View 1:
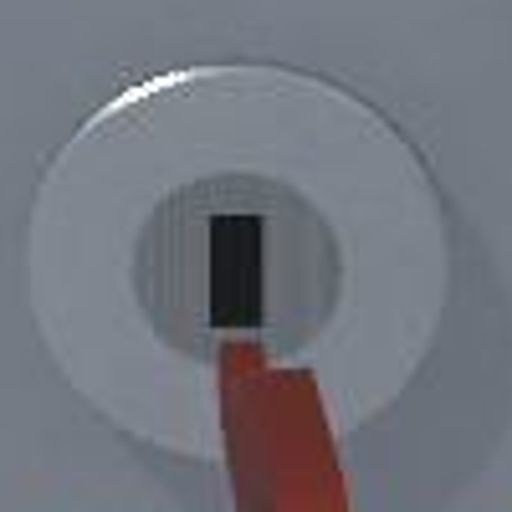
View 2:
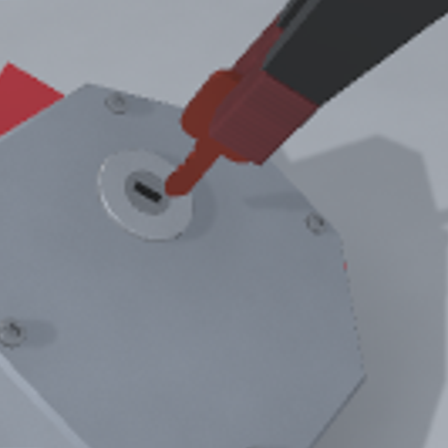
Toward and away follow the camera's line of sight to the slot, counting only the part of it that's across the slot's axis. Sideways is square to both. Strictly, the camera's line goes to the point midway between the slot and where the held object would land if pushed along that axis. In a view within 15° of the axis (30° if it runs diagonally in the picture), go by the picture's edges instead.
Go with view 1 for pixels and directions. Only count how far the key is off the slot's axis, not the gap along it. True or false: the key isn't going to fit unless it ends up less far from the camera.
True
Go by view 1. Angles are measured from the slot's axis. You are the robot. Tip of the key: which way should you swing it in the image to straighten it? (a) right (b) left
a
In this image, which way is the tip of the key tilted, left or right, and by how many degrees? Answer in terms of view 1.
Left, 7 degrees
